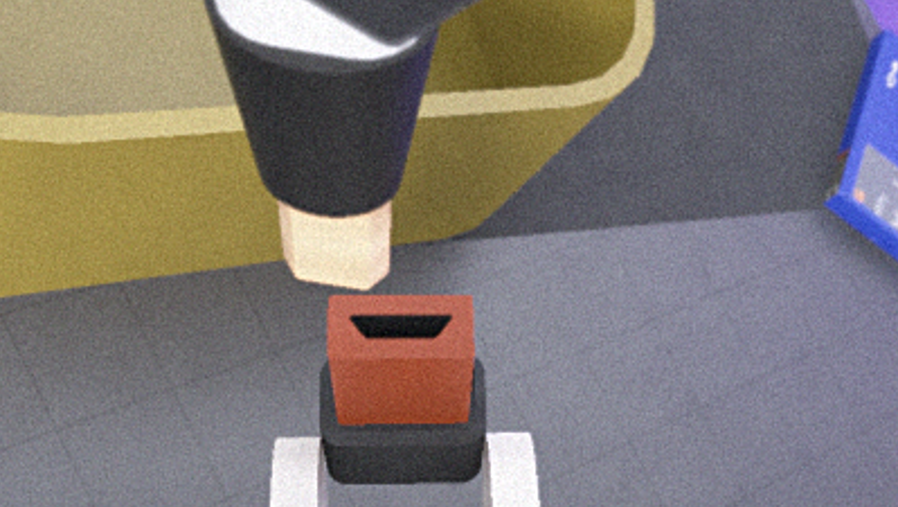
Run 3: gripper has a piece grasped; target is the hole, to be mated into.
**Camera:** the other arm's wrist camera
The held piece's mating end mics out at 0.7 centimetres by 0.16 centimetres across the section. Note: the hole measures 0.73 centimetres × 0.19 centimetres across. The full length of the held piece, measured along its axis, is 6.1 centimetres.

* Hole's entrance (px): x=401, y=326
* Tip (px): x=334, y=274
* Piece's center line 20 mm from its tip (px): x=326, y=76
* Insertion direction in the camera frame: [-0.04, 0.35, 0.94]
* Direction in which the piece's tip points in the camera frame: [-0.08, 0.41, 0.91]
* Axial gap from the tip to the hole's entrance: 7.3 mm
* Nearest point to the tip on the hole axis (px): x=399, y=278
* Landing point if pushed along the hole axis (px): x=340, y=322
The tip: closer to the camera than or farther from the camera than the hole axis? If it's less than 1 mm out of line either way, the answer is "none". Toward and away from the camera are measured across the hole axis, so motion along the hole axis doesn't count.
none
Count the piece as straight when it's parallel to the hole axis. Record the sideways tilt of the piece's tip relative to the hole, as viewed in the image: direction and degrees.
Left, 2°
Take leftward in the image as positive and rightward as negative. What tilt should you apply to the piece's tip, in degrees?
-2°
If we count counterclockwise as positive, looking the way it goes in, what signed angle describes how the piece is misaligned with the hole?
-10°
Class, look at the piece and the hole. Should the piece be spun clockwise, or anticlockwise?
anticlockwise
